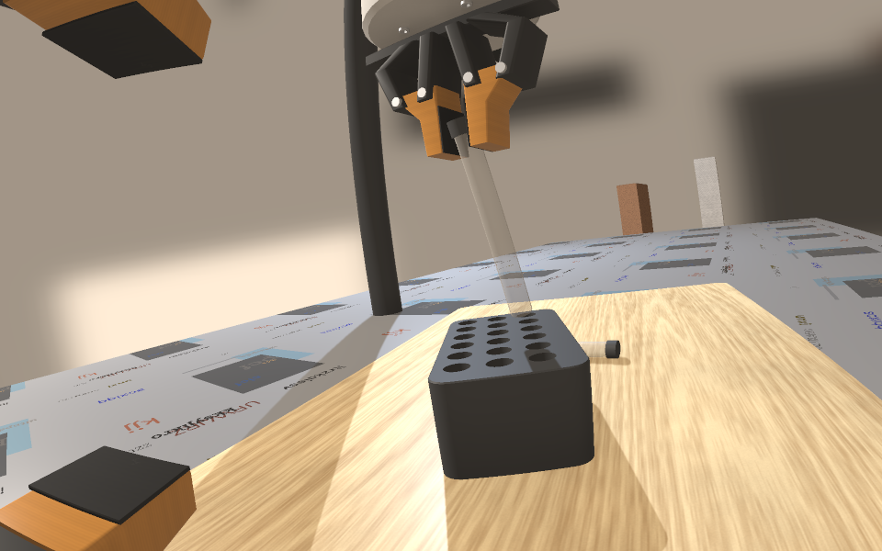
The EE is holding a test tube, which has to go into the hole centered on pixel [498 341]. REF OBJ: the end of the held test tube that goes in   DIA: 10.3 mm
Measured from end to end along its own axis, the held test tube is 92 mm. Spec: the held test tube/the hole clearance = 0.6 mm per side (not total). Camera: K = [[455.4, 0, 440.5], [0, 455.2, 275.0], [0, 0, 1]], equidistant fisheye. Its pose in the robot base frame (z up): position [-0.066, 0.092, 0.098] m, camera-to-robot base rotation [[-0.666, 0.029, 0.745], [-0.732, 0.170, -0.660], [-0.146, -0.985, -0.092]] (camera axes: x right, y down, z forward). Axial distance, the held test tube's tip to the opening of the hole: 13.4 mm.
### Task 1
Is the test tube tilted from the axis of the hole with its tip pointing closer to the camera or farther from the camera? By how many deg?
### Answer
8° farther
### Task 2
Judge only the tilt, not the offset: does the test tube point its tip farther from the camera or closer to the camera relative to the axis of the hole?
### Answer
farther
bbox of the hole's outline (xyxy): [486, 337, 510, 344]
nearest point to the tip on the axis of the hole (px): x=494, y=314
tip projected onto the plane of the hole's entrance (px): x=525, y=341
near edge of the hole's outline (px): x=498, y=344
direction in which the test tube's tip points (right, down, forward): [0.32, 0.93, 0.21]
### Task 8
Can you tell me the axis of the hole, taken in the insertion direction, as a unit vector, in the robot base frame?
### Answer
[0.00, 0.00, -1.00]
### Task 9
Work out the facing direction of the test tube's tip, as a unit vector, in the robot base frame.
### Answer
[-0.03, -0.21, -0.98]
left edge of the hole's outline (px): x=486, y=342
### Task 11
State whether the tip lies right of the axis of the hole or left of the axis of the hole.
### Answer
right
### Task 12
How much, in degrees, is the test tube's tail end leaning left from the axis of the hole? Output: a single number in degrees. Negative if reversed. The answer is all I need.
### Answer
9
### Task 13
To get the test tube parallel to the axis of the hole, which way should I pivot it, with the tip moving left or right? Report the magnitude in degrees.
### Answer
9° left
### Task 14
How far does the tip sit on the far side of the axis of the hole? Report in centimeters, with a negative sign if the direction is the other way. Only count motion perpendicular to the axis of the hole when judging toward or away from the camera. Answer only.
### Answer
-0.65
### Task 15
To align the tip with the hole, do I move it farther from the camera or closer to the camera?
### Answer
farther
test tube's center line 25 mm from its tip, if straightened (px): x=515, y=259
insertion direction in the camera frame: [0.15, 0.99, 0.09]
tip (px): x=522, y=313
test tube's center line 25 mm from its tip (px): x=506, y=262
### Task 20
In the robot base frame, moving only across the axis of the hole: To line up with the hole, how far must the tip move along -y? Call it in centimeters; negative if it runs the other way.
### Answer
-0.34
